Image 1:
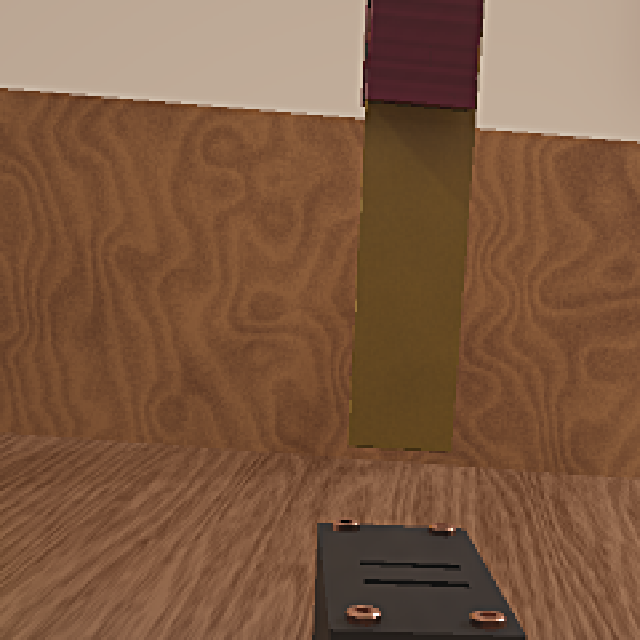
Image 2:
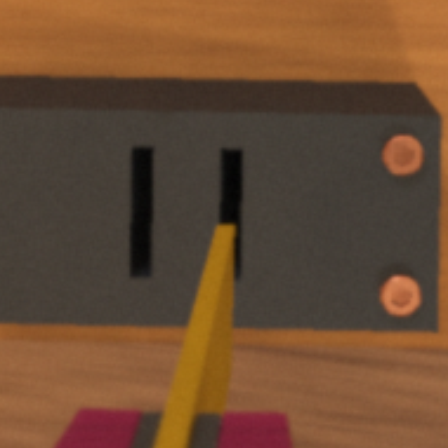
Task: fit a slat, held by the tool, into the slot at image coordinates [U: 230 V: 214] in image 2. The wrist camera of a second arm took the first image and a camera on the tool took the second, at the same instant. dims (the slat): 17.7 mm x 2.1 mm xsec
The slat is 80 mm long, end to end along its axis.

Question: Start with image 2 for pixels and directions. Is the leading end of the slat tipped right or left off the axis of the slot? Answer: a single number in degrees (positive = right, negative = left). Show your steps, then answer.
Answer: Leading end at (224, 296)
30 mm back along its center line: (205, 386)
If it were straight, that would be at (205, 386)
The difference has a component of 0.0 px right
At about 10.13 px/mm, that's 0.0 / 10.13 = 0.0 mm
Its rear end leans asin(0.0 / 30) = 0° that way
Answer: 0

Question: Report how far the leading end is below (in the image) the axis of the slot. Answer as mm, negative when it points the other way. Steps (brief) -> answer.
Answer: Leading end at (224, 296), slot at (230, 214)
Gap along the axis ≈ 23.9 mm
Pushed straight in, it lands at (234, 246)
Its miss has a component of 32.5 px toward the bottom of the picture
Scale that way ≈ 6.98 px/mm
Offset = 32.5 / 6.98 = 4.7 mm
Answer: 4.7

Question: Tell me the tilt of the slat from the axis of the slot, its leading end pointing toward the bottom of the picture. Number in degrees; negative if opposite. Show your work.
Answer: Leading end at (224, 296)
30 mm back along its center line: (205, 386)
If it were straight, that would be at (205, 386)
The difference has a component of 0.0 px toward the top of the picture
At about 10.08 px/mm, that's 0.0 / 10.08 = 0.0 mm
Its rear end leans asin(0.0 / 30) = 0° that way
Answer: 0
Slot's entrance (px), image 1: (417, 583)
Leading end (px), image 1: (399, 448)
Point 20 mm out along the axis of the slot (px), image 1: (424, 471)
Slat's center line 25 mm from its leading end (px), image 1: (409, 300)
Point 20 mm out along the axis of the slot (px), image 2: (222, 250)
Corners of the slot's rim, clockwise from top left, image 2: (220, 148), (243, 148), (240, 279), (218, 279)
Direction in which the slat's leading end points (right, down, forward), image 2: [0.01, 0.00, 1.00]
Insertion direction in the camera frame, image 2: [0.01, 0.00, 1.00]
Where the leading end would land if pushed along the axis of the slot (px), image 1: (391, 583)

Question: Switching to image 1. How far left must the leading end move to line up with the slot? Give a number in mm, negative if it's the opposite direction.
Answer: -4.6

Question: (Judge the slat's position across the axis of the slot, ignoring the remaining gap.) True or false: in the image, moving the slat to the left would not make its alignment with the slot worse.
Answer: False
